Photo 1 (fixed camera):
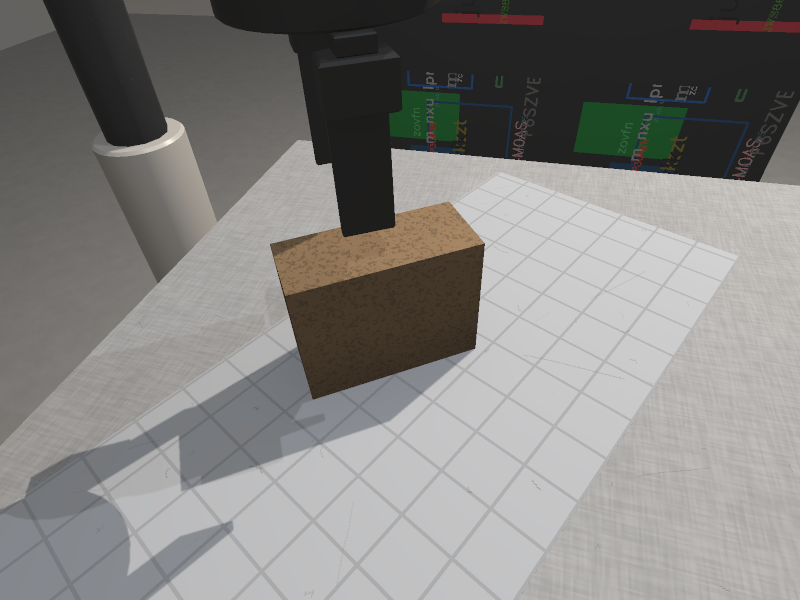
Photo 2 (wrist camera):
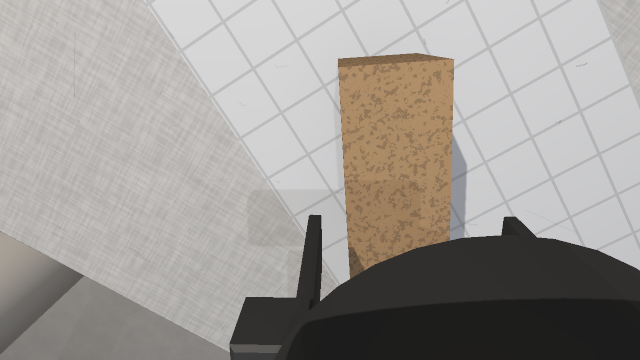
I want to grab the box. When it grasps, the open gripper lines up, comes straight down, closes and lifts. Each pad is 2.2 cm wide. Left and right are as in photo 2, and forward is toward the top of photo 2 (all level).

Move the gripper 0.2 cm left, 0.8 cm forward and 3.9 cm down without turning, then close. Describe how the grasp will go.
It's held firmly, and lifts cleanly.
